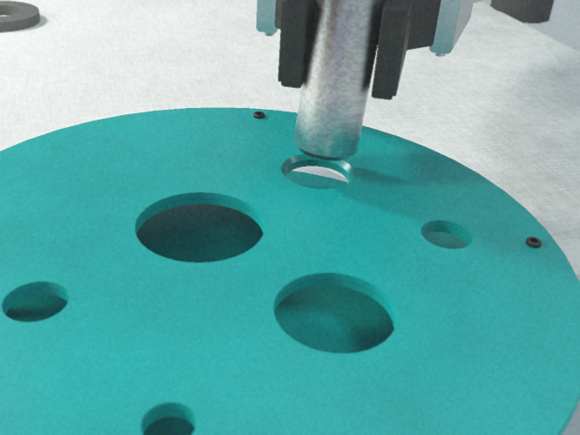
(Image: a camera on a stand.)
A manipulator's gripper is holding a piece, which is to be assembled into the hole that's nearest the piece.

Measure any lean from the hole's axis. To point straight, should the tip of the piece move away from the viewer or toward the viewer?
away

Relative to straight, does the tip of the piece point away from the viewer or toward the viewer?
toward

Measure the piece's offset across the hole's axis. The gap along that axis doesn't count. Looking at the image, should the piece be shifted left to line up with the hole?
Yes

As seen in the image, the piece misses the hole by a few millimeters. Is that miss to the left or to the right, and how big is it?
To the right, 2 mm

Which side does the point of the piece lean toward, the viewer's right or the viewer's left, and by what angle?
The viewer's left, 4°

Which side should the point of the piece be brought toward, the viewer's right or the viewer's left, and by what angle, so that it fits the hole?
The viewer's right, 4°

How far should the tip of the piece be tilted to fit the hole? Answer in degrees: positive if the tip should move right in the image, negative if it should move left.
+4°
